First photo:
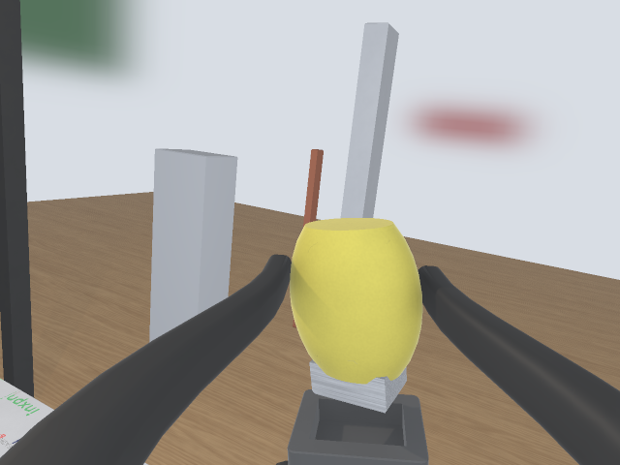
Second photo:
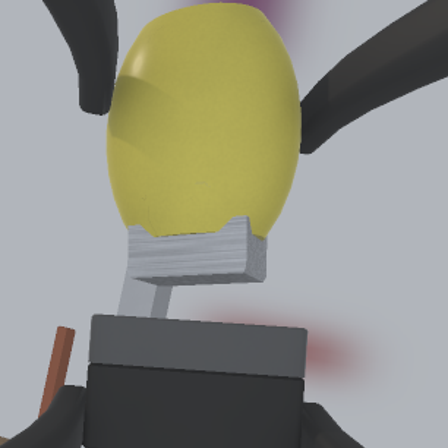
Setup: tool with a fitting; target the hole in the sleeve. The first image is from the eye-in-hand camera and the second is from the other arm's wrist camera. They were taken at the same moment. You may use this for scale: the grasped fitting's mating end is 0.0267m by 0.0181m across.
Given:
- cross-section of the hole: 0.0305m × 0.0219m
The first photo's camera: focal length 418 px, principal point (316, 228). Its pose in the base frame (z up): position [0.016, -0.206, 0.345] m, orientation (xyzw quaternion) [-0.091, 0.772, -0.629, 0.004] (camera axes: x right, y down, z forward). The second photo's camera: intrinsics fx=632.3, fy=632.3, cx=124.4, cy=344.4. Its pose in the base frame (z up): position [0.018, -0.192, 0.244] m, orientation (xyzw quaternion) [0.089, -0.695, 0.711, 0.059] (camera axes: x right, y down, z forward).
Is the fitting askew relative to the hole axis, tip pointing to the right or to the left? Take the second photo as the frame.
Right

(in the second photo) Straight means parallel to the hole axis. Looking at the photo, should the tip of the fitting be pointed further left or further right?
It should be pointed further left.

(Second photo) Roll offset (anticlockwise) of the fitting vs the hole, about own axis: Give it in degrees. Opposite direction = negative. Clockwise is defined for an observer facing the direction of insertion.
-23.3

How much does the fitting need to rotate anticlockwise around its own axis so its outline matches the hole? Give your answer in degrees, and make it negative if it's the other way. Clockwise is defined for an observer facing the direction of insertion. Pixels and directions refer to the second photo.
23.3

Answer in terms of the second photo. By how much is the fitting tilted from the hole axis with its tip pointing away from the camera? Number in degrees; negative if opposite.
0.4

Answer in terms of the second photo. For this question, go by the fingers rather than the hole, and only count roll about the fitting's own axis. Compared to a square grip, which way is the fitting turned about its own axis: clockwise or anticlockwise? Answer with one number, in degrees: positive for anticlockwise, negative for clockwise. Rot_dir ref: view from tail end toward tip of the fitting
-29.2

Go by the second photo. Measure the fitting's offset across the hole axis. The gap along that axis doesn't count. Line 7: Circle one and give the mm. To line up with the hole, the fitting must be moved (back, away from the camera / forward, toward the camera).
Forward, toward the camera, 2 mm

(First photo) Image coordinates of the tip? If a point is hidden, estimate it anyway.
(359, 389)

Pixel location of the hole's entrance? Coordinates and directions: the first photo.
(358, 420)

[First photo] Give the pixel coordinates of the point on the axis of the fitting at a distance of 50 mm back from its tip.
(349, 245)

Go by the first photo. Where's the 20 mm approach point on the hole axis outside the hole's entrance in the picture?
(358, 366)

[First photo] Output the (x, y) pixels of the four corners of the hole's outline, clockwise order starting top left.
(318, 398), (402, 403), (406, 446), (309, 438)

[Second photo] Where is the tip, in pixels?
(198, 280)

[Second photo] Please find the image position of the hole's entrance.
(193, 325)

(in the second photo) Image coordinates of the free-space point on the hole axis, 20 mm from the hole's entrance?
(199, 236)

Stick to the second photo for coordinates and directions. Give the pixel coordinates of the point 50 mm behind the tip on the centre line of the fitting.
(200, 61)

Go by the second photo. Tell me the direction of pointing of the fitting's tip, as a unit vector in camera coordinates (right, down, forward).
[-0.01, 1.00, -0.02]

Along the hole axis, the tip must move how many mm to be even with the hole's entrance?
10 mm

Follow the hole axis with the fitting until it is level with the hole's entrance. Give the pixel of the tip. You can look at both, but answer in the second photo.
(195, 326)

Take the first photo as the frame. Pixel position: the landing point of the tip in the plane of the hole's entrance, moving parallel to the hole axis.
(360, 416)
